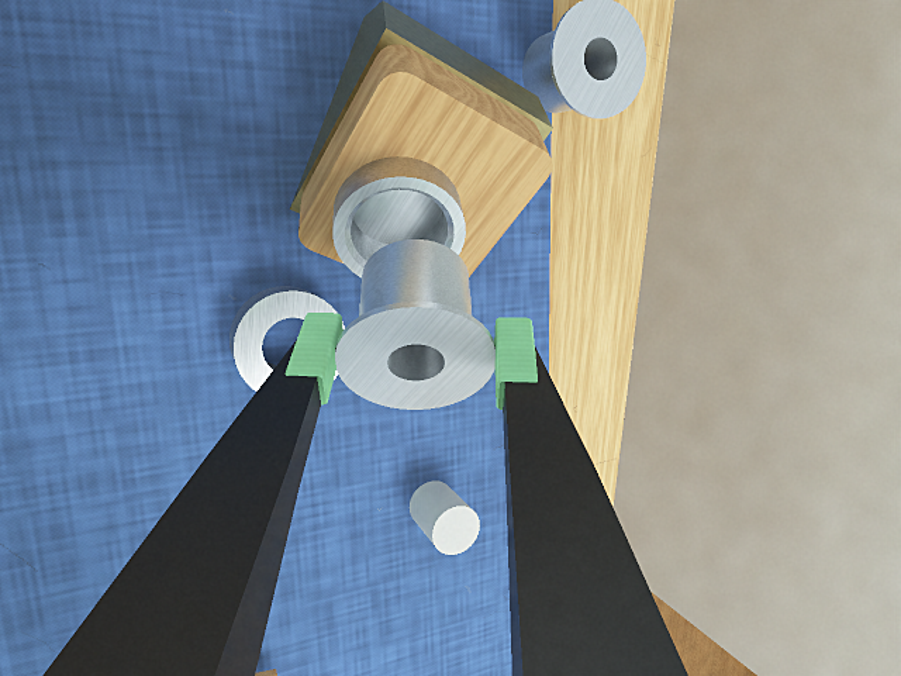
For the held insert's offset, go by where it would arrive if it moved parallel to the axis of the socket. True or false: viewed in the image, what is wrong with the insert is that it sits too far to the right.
True
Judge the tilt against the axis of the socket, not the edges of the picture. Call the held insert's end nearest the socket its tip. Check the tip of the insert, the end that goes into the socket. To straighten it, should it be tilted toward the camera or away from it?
Away from it
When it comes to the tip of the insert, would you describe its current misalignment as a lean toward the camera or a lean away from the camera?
Toward
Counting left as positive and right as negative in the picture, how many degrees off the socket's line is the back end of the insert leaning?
4.3°
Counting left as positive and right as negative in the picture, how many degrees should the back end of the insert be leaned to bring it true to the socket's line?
-4.3°
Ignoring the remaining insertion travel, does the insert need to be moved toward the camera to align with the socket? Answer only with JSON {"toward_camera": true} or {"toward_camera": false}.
{"toward_camera": false}
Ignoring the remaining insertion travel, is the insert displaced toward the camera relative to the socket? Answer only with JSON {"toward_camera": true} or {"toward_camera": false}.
{"toward_camera": true}
